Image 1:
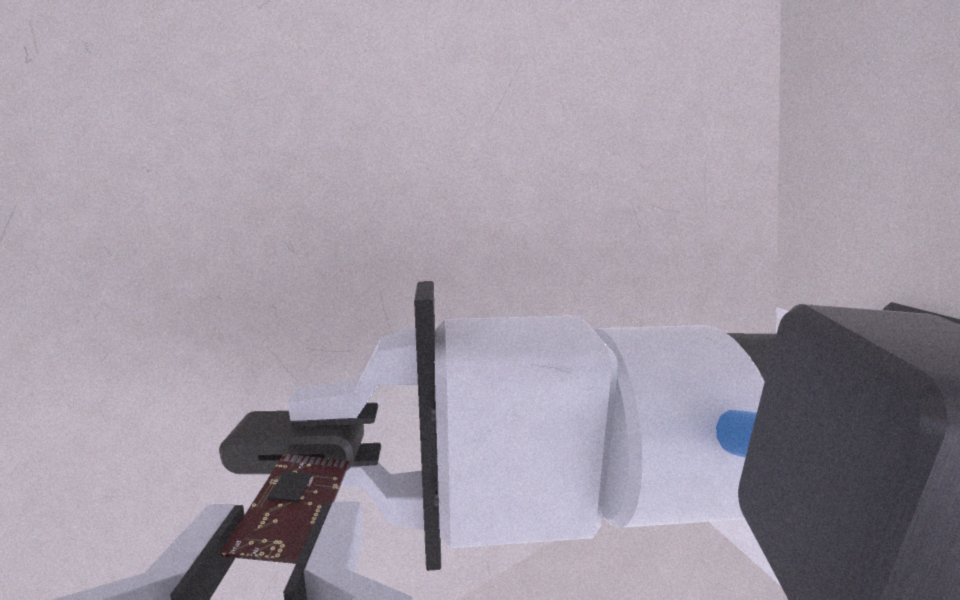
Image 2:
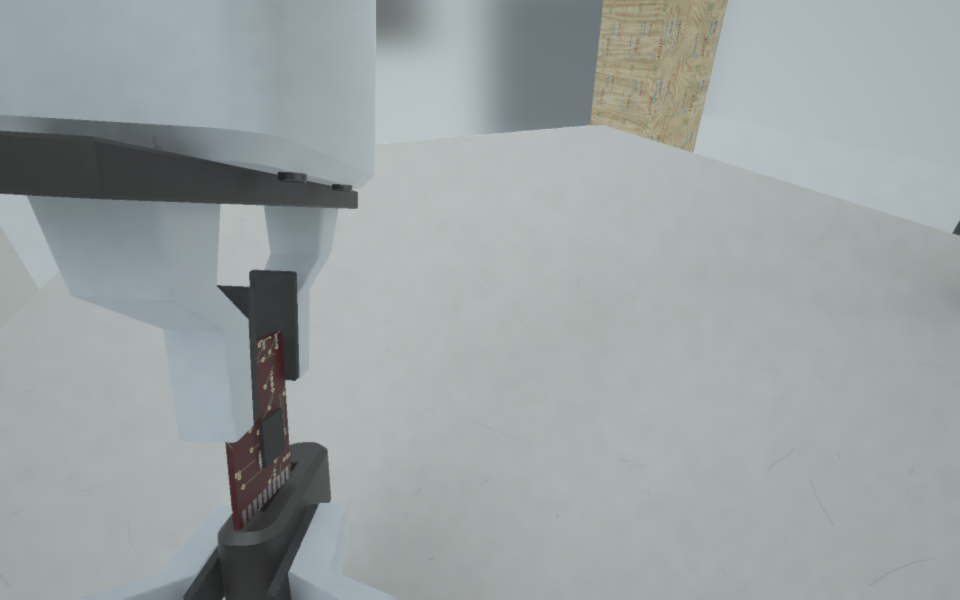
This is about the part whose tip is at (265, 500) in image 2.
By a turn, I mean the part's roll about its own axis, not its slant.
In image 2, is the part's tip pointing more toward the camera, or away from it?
Away
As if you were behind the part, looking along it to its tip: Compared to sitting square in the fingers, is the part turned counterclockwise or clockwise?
Clockwise
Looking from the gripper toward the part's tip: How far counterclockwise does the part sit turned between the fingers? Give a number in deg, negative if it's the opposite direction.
-9
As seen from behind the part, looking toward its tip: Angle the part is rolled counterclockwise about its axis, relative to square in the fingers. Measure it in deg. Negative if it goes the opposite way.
-9
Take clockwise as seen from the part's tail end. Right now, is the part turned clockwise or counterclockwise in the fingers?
Clockwise
